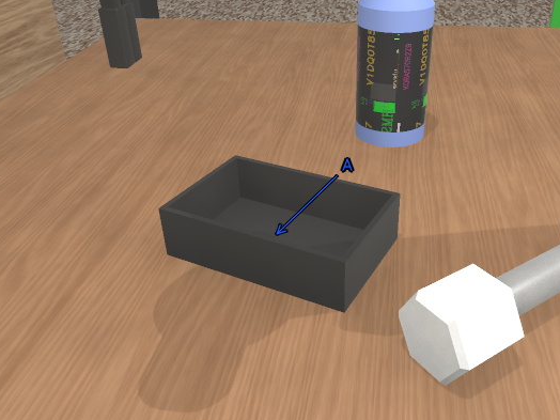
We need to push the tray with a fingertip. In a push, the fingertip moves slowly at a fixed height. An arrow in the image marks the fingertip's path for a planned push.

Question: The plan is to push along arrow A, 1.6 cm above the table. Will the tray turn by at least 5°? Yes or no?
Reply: No
